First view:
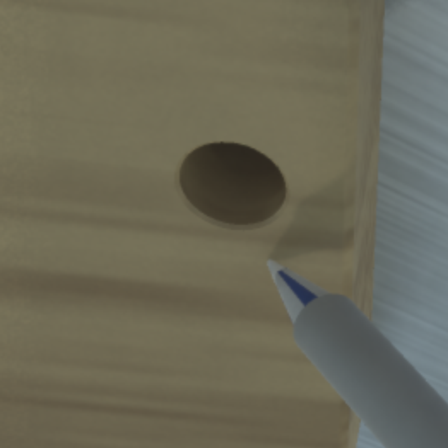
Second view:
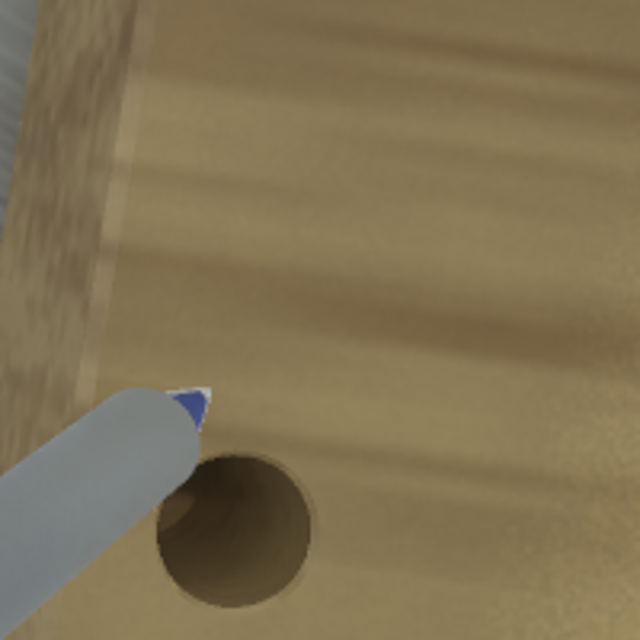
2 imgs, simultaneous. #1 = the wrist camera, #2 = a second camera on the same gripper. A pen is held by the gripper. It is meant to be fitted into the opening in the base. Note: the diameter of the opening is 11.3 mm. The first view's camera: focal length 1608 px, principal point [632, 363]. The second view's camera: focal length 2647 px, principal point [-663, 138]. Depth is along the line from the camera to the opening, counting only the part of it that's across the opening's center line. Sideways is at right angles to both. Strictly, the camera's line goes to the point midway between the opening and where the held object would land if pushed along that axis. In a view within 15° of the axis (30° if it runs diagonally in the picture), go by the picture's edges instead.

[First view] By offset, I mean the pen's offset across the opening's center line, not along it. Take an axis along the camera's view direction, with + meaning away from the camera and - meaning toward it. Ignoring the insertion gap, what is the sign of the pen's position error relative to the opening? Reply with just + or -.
+

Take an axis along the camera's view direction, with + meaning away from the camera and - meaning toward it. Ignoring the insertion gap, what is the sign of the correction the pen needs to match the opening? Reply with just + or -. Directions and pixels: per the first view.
-

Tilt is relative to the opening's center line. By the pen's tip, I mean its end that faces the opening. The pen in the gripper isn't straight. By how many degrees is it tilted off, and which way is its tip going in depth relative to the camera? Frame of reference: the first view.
20°, tip away from the camera

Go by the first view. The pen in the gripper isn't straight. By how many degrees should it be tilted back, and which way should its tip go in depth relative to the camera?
20°, tip toward the camera

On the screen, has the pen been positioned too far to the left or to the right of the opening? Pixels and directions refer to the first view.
It has been positioned too far to the right.

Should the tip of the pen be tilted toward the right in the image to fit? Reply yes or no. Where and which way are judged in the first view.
yes

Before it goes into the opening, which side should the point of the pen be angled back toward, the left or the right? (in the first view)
It should be angled back toward the right.
